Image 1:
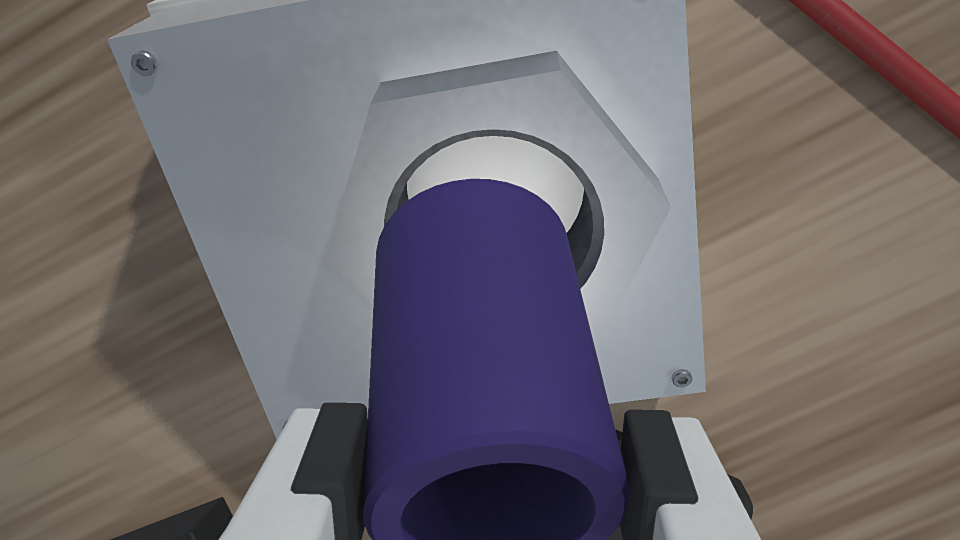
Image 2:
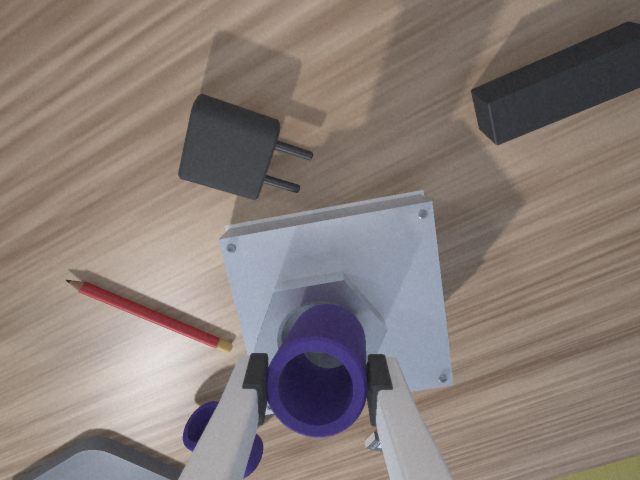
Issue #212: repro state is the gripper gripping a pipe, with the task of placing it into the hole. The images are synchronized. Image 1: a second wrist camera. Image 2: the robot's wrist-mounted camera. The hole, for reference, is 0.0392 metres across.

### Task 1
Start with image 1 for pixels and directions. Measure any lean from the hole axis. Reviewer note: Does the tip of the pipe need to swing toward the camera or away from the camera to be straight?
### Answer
The tip needs to swing 11° away from the camera.
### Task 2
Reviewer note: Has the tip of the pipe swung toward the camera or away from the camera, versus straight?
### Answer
The tip has swung 11° toward the camera.
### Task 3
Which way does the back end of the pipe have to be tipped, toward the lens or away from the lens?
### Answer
Toward the lens
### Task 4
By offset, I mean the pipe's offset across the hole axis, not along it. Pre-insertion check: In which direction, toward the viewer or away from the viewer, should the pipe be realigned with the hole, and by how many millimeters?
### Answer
Toward the viewer, 2.7 mm
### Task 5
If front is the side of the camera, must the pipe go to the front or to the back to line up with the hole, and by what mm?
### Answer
To the front, 2.7 mm.
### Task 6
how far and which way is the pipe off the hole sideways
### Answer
3.8 mm left
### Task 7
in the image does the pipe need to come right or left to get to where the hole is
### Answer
right
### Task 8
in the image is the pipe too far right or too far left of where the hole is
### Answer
too far left
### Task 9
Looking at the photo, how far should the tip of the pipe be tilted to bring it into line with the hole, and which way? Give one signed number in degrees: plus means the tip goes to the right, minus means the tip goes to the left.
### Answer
6°
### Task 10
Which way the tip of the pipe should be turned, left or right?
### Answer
It should be turned to the right.
